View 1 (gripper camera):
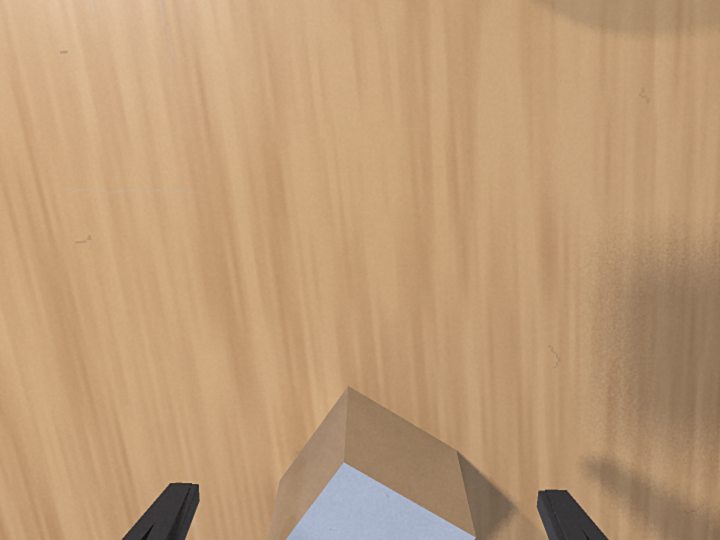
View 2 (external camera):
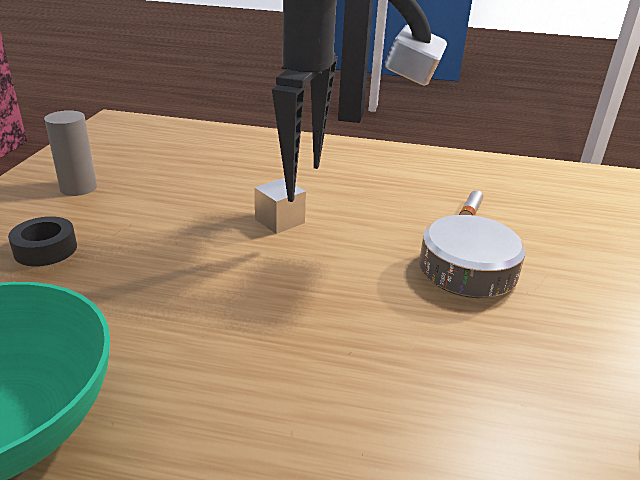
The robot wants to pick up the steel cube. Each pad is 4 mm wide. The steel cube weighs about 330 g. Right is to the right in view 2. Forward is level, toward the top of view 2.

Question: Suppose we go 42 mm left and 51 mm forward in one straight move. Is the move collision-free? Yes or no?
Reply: Yes
